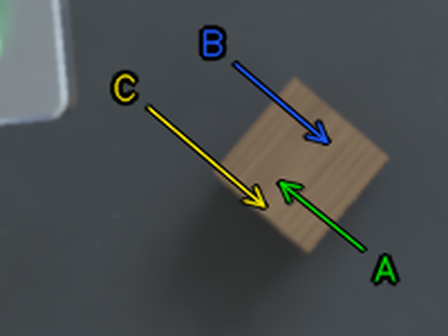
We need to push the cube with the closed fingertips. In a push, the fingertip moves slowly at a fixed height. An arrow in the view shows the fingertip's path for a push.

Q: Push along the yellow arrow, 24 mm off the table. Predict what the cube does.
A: It slides, and turns counterclockwise by about 40° (seen from above).
